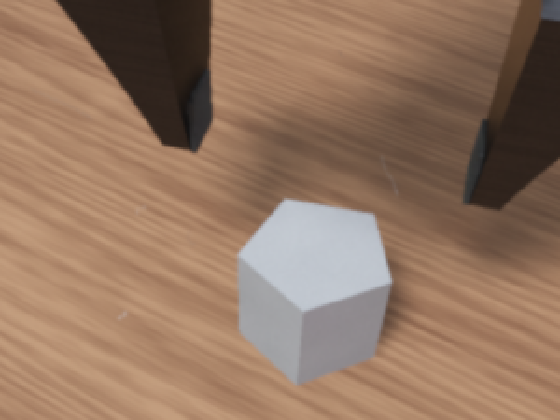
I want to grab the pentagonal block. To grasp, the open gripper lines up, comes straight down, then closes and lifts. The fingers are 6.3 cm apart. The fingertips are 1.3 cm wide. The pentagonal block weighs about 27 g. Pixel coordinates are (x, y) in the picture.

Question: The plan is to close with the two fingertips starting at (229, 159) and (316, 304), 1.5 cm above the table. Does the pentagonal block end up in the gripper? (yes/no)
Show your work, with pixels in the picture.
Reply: Way in: a finger hits the pentagonal block at (346, 260).
Answer: no
